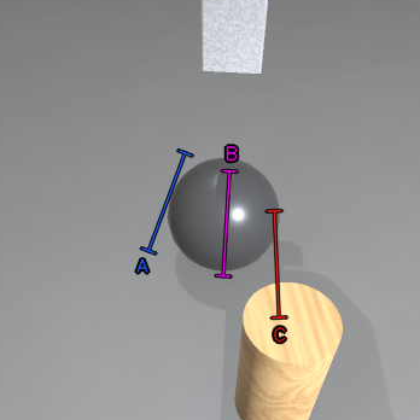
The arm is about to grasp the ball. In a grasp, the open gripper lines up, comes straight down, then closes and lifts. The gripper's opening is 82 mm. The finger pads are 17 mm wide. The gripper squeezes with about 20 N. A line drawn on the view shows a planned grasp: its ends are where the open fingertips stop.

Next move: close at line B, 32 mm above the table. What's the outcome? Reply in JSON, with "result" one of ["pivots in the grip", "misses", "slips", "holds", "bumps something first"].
{"result": "holds"}
